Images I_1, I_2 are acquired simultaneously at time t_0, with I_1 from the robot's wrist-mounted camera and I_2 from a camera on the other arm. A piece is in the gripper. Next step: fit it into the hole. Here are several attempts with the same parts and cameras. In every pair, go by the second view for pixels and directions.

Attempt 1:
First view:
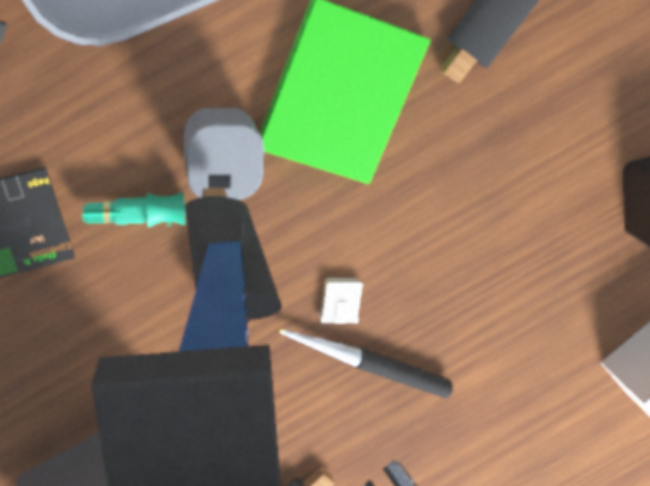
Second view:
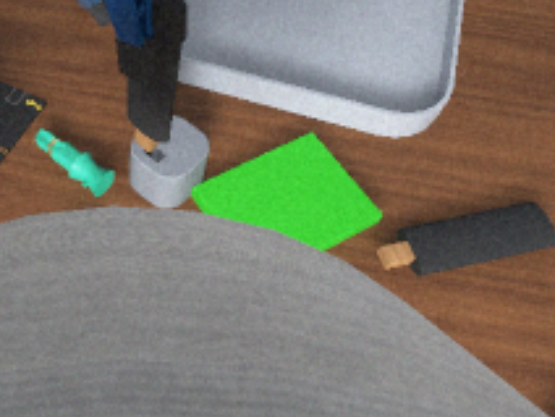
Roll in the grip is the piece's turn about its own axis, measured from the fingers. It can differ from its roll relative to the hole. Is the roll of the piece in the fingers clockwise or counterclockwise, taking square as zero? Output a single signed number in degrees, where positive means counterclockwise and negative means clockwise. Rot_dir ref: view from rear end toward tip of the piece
-10

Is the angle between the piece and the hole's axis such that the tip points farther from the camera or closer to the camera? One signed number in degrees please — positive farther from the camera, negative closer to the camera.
0

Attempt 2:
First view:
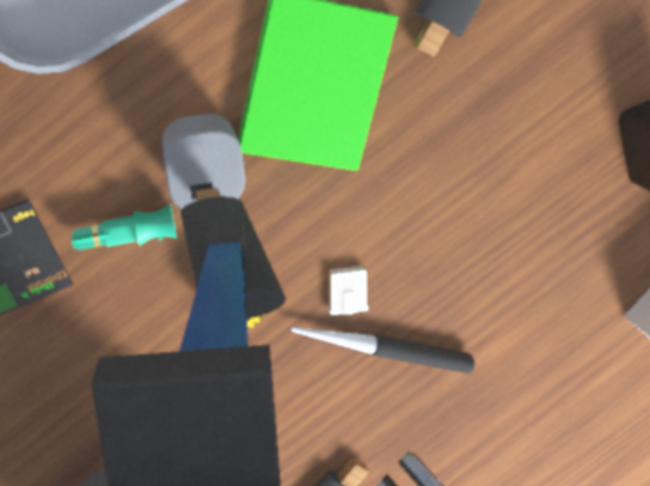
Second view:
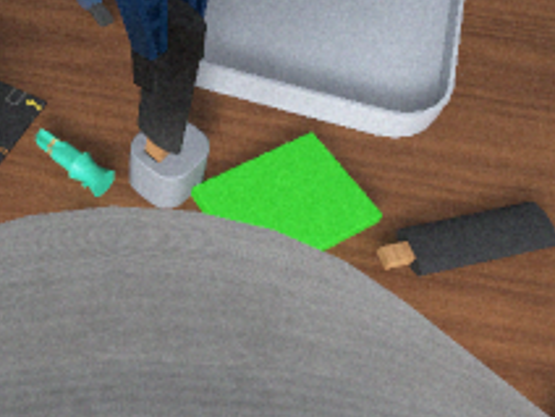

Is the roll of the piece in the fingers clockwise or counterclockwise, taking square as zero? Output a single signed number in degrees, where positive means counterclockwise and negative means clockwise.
0

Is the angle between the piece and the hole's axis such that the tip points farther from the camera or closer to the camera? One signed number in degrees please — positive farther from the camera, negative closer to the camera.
1

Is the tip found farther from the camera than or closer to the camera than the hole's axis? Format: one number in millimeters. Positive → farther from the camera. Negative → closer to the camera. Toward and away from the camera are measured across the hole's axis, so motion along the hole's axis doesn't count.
-2.1
